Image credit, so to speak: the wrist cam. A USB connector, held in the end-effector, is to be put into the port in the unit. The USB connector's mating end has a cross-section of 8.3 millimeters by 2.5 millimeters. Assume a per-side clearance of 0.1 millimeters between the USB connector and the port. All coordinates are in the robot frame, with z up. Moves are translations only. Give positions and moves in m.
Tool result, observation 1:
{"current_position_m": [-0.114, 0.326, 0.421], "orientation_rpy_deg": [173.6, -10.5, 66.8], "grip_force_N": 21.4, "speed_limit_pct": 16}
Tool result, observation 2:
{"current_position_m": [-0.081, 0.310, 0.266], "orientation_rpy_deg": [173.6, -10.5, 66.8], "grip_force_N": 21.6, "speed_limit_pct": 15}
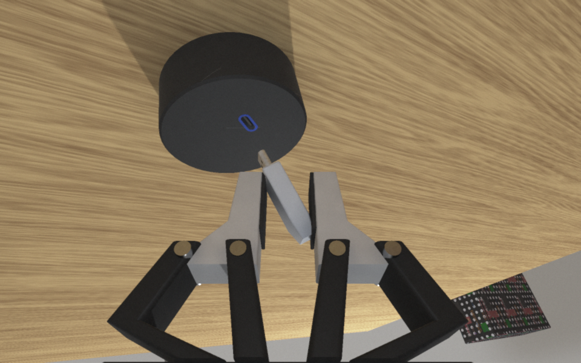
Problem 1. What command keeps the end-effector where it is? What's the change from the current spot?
[0.000, 0.000, 0.000]

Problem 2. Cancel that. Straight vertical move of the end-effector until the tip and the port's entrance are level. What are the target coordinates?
[-0.081, 0.310, 0.250]

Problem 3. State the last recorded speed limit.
15%
